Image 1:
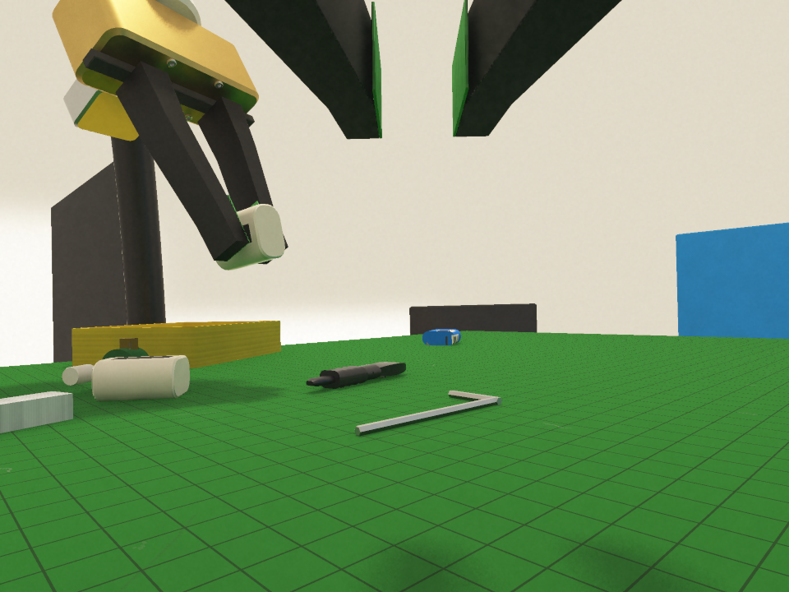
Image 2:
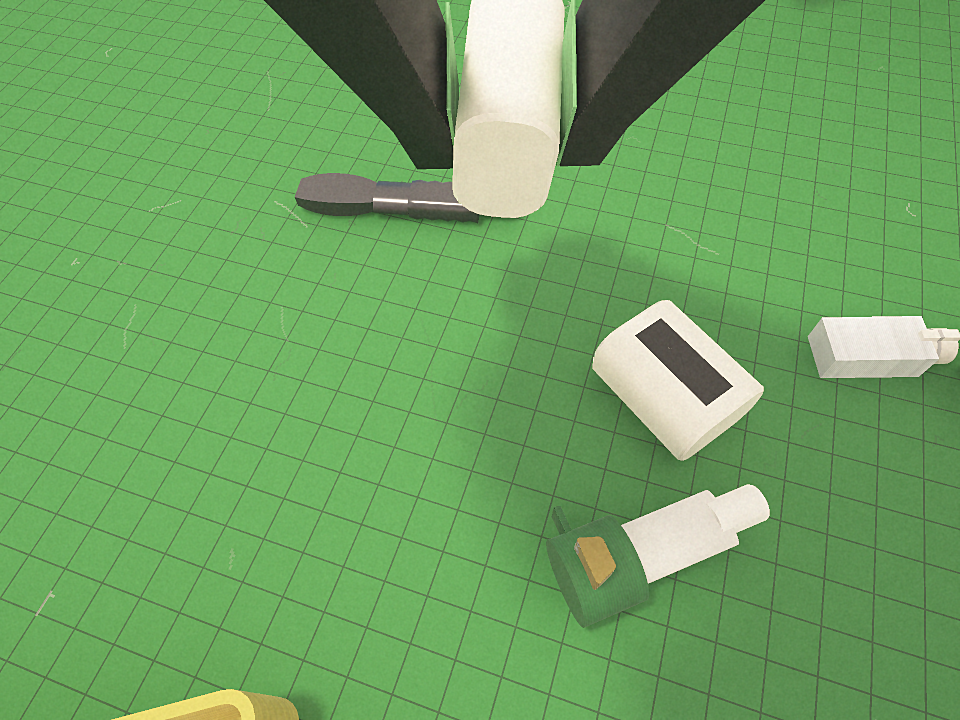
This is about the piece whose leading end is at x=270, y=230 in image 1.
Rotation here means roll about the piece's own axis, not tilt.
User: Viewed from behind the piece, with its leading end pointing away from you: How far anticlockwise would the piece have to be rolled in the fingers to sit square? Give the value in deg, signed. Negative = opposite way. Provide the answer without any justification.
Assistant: +5.0
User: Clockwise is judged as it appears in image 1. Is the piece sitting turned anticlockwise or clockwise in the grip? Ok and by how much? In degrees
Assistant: 5.0 deg anticlockwise
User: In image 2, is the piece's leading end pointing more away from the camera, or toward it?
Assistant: away
